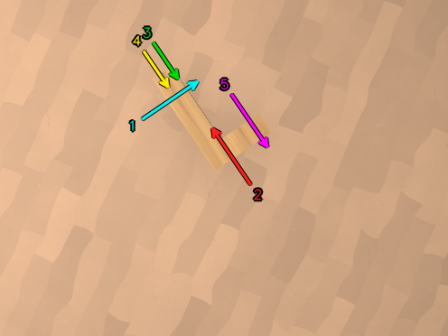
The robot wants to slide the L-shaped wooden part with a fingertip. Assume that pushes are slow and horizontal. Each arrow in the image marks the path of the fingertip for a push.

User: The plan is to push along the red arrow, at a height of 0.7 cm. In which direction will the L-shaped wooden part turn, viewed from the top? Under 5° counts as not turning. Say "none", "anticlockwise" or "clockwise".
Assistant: none
